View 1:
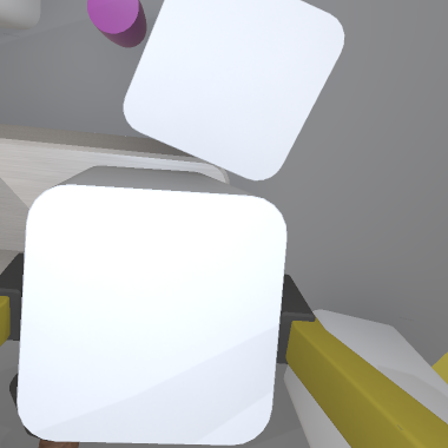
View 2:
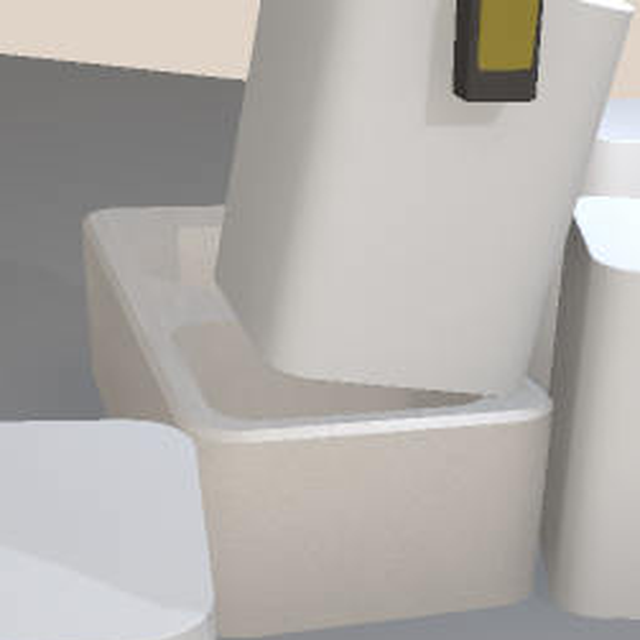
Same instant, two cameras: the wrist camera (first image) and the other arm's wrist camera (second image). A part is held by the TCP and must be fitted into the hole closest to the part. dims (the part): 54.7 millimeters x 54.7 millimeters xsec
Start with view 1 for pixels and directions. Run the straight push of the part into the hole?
No. Swing the part's rear end 4° left and 10° away from the camera, pivoting on its leading end. Move the part 8 mm away from the camera. Then guide it straight in.
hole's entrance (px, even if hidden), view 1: (141, 248)
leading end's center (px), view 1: (143, 235)
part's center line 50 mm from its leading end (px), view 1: (148, 279)
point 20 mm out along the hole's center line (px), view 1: (138, 271)
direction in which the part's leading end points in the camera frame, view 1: [-0.05, -0.05, 1.00]
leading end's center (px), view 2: (364, 331)
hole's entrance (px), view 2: (323, 361)
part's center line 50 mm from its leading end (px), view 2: (422, 83)
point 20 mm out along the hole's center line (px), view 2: (325, 265)
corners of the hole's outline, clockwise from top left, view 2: (164, 324), (409, 312), (498, 403), (217, 423)
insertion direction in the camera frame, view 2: [-0.07, 0.86, 0.50]
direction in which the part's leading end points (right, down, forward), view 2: [-0.25, 0.83, 0.50]
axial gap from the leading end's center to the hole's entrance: 6 mm
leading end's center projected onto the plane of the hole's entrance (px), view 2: (363, 359)
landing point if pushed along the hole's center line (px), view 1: (144, 229)
